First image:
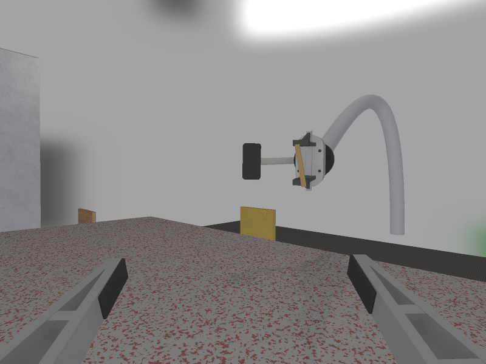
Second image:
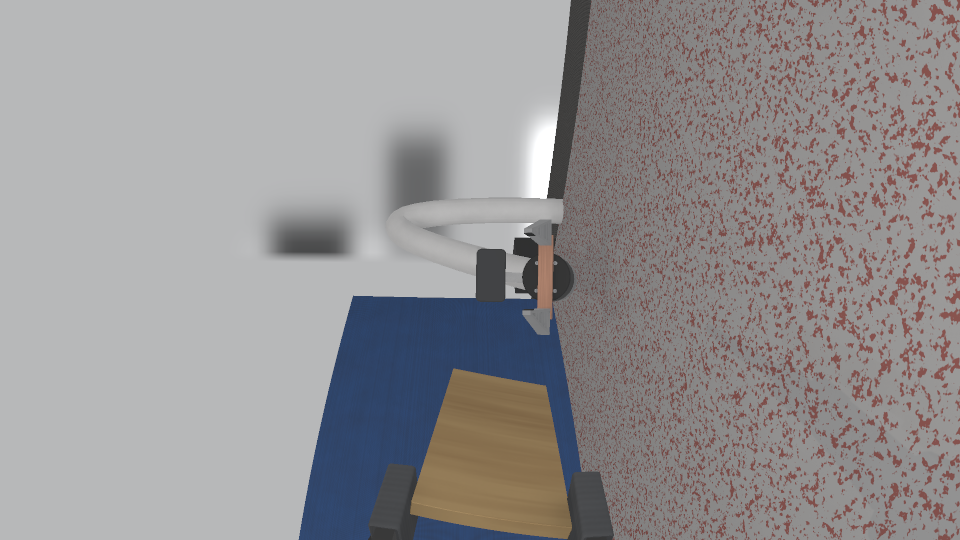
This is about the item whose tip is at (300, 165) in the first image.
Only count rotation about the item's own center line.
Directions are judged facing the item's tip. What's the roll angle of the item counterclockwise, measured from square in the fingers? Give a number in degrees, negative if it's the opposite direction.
10

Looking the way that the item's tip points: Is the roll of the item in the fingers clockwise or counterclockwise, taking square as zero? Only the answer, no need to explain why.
clockwise

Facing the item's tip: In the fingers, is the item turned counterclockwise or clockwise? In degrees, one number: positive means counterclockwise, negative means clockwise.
10

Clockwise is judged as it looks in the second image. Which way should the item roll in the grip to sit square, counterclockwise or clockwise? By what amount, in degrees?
counterclockwise, 10°
